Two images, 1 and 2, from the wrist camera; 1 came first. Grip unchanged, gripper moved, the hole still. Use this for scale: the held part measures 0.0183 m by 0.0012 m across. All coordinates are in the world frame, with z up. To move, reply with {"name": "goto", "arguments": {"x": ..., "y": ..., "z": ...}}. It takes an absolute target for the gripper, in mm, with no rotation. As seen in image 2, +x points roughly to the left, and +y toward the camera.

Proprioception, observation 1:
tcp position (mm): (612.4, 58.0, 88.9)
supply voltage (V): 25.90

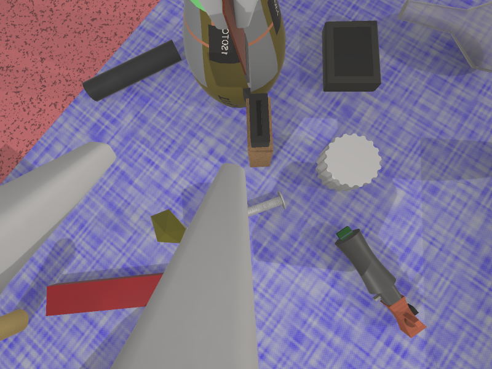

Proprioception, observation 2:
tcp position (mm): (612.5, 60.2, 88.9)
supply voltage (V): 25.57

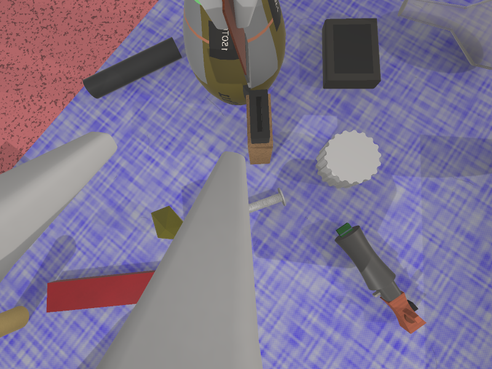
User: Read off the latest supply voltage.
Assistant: 25.57 V
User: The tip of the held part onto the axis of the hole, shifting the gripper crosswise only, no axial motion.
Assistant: {"name": "goto", "arguments": {"x": 608.4, "y": 73.7, "z": 88.9}}
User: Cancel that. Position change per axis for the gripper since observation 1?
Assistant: (0.1, 2.2, 0.0)
